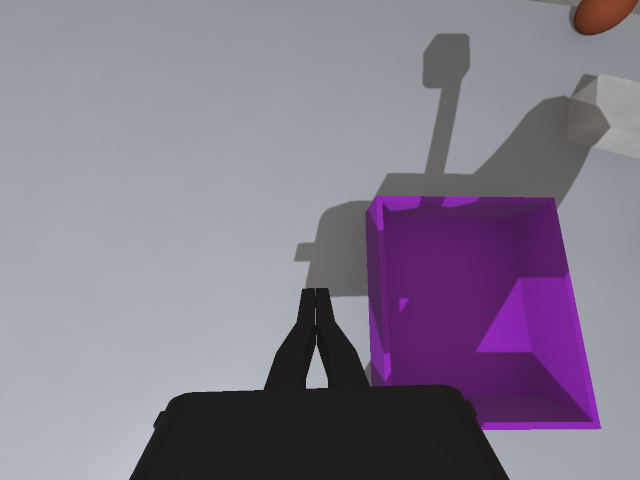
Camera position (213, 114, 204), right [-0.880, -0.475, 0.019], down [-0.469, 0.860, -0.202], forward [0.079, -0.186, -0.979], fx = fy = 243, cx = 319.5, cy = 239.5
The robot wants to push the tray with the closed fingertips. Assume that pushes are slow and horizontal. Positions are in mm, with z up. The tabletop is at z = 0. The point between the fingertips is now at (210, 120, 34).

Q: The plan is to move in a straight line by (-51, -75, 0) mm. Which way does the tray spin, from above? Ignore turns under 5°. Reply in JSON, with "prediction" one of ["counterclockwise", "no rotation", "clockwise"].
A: {"prediction": "clockwise"}
